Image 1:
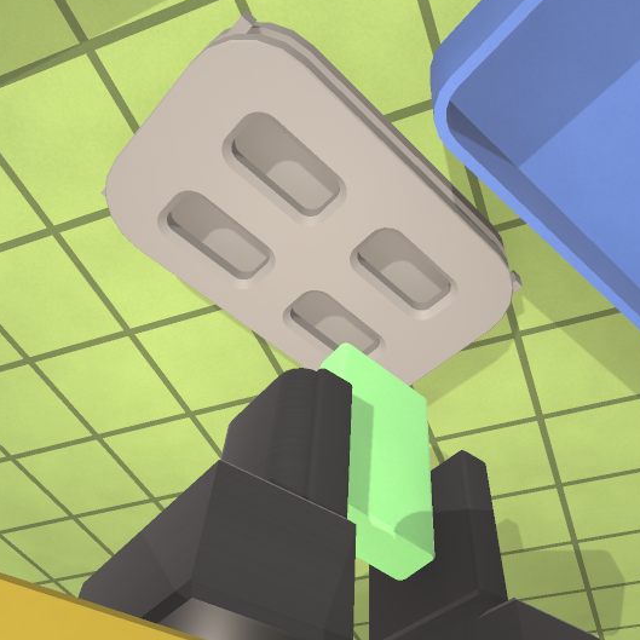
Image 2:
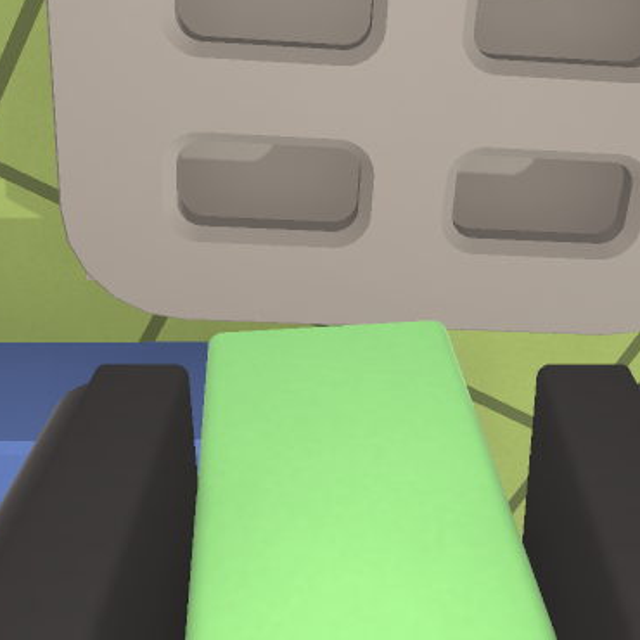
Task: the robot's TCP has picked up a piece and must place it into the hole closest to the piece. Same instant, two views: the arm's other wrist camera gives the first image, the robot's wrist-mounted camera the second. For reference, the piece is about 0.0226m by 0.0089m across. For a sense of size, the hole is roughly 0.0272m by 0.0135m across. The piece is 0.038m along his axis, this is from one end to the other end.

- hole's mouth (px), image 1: (404, 276)
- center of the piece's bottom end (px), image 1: (374, 383)
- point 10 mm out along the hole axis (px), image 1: (404, 297)
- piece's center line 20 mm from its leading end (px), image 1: (370, 452)
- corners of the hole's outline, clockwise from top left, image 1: (350, 260), (387, 228), (457, 291), (420, 318)
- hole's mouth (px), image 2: (268, 191)
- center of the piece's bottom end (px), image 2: (329, 363)
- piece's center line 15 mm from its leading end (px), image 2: (343, 472)
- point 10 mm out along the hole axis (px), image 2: (264, 217)
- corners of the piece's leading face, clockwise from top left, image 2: (207, 331), (446, 317), (442, 392), (214, 407)
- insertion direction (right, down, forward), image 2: [-0.05, -0.38, 0.92]
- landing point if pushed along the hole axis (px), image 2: (324, 189)
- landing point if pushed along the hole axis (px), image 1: (381, 259)

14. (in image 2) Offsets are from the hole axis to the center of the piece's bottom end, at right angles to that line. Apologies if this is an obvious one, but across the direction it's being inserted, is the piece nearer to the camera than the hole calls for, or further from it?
nearer

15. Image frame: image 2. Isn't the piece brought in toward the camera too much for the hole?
Yes

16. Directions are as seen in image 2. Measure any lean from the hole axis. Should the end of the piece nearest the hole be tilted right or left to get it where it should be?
right

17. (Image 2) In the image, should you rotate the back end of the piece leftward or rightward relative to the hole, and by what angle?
Leftward, 4°

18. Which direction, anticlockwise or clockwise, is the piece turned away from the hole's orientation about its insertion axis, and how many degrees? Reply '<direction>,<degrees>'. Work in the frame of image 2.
anticlockwise,4

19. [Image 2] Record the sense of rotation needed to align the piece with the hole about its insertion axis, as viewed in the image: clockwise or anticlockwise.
clockwise

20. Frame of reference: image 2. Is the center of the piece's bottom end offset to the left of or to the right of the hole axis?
right

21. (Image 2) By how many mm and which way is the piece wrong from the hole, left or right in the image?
8.2 mm right

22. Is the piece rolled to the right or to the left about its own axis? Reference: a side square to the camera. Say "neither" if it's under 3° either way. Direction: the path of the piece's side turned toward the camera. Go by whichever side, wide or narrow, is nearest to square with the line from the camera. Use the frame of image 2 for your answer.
right

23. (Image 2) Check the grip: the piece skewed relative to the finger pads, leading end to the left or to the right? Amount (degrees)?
7° left

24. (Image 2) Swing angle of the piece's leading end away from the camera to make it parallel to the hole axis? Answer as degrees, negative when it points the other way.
4

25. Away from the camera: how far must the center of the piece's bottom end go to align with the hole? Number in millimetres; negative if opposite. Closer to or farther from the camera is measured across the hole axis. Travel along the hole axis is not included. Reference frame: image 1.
5.2

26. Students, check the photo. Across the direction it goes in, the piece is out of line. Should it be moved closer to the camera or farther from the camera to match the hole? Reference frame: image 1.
Farther

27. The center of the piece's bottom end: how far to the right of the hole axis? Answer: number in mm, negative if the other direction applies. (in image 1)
-6.4

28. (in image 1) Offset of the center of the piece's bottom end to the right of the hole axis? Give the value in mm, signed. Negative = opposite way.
-6.4
